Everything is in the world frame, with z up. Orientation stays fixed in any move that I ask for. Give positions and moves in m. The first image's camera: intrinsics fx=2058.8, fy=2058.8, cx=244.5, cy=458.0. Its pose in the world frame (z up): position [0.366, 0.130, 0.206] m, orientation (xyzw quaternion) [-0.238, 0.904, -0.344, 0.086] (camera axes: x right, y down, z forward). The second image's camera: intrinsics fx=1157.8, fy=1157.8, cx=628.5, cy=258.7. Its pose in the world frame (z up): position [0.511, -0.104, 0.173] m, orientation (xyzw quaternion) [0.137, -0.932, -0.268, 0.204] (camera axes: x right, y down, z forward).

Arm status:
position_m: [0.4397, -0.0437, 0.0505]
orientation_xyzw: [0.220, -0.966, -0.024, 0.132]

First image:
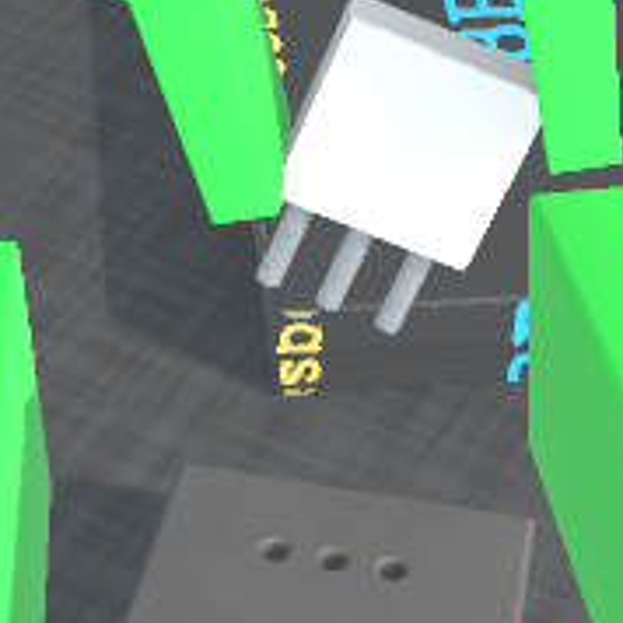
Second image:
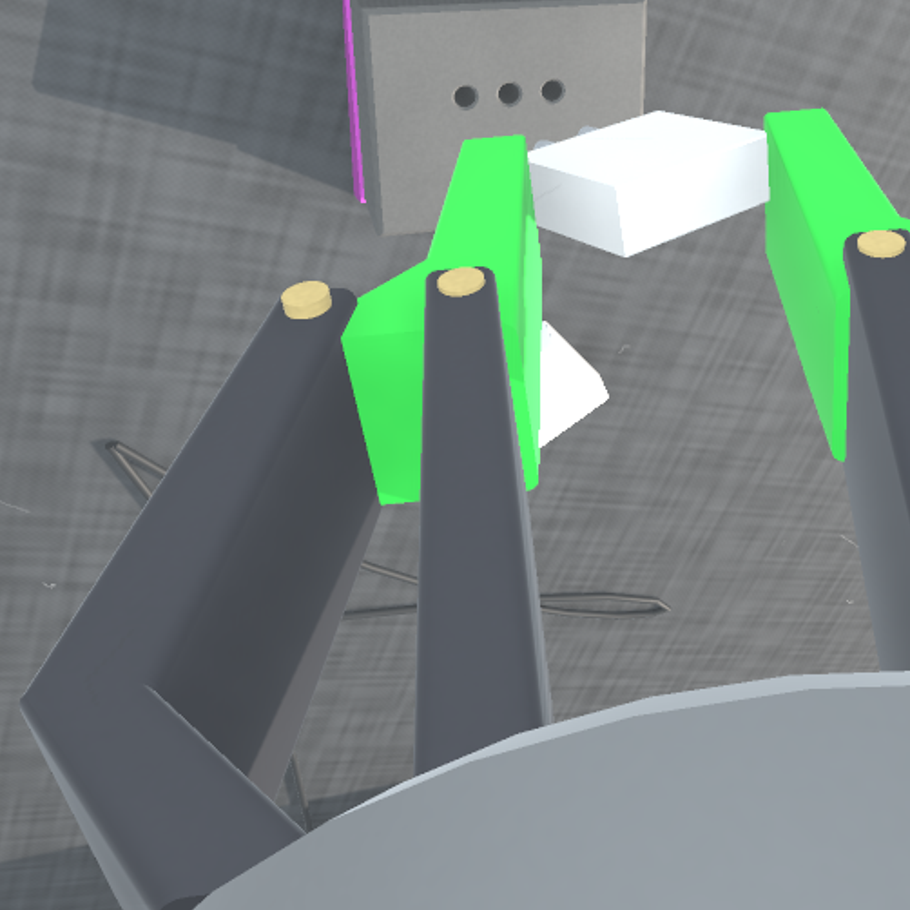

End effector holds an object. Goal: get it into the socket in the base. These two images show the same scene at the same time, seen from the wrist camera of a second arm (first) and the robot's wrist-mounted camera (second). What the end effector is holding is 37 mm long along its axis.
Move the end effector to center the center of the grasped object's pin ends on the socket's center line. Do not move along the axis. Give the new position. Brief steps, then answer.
Now at [0.4397, -0.0437, 0.0505]
Move by [-0.0046, 0.0012, 0.0005]
x: 0.4397 - 0.0046 = 0.4351
y: -0.0437 + 0.0012 = -0.0425
z: 0.0505 + 0.0005 = 0.0510
Answer: [0.4351, -0.0425, 0.0510]
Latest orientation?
[0.220, -0.966, -0.024, 0.132]
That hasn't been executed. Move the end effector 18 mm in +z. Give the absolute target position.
[0.4397, -0.0437, 0.0685]
